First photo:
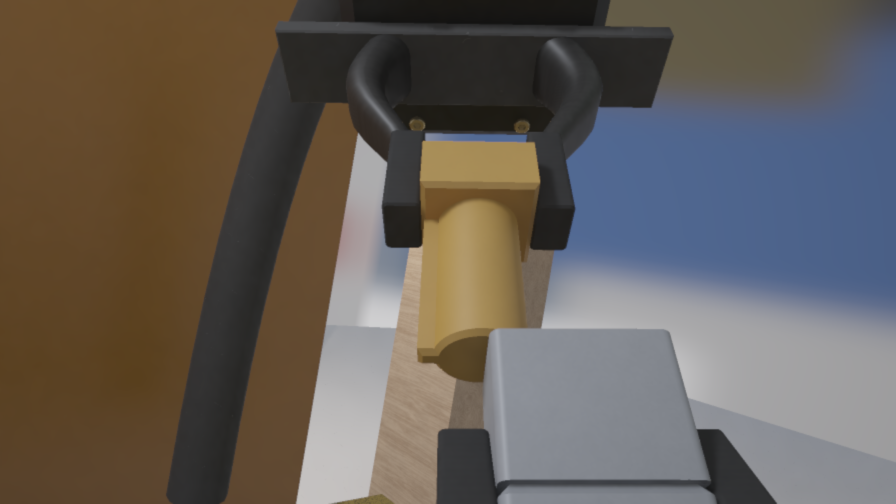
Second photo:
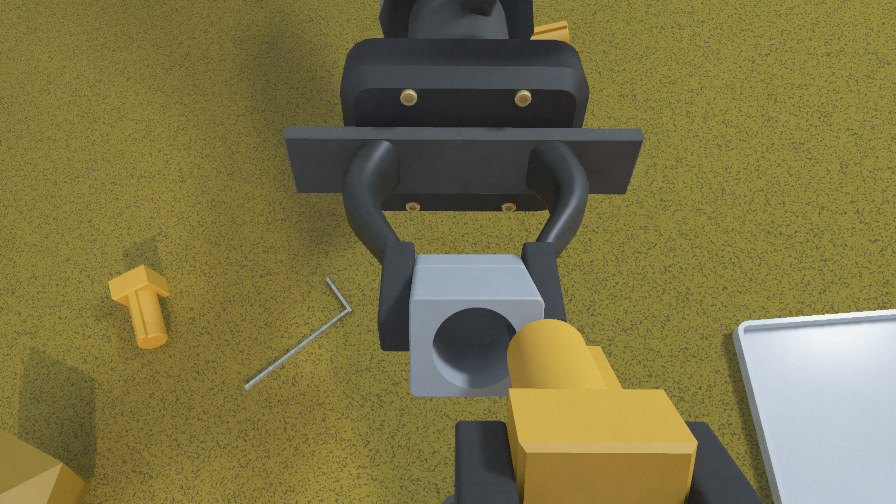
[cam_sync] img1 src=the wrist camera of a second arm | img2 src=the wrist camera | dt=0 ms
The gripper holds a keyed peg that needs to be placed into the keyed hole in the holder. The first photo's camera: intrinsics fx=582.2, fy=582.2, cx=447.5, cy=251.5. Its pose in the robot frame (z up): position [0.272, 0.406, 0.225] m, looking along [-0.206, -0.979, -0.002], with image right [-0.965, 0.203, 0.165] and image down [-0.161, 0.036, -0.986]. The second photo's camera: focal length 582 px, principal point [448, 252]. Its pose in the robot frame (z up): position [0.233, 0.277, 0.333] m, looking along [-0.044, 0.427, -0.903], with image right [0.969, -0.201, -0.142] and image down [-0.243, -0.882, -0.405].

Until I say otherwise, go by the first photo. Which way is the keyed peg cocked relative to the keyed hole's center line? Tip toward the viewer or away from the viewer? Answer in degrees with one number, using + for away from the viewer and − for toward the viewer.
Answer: -4
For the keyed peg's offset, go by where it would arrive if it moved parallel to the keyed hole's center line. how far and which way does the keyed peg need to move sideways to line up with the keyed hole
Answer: 15 mm right
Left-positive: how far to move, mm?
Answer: -15 mm
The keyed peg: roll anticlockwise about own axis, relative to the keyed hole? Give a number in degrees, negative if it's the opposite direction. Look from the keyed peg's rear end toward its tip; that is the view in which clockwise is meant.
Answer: 0
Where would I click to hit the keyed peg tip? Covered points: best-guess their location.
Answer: [481, 360]
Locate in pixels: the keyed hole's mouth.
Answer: [568, 362]
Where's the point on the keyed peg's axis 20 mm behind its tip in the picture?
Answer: [478, 274]
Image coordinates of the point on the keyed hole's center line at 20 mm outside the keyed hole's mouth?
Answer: [555, 270]
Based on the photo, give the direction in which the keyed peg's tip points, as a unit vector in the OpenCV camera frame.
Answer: [-0.01, 0.74, -0.67]
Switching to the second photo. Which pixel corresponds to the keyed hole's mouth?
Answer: [476, 348]
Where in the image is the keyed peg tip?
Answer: [545, 353]
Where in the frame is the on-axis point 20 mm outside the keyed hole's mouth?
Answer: [483, 393]
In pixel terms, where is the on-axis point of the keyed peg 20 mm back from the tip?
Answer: [563, 405]
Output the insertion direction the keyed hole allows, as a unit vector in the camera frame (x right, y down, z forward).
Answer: [-0.02, -0.25, 0.97]
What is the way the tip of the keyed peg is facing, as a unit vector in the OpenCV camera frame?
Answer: [0.00, -0.32, 0.95]
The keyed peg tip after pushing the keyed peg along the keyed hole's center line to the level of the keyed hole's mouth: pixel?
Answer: [545, 351]
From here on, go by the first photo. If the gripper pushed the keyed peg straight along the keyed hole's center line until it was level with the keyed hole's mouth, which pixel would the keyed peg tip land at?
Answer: [481, 364]
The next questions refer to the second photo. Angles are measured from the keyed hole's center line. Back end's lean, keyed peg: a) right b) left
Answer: b
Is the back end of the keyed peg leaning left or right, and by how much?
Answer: Left, 2°
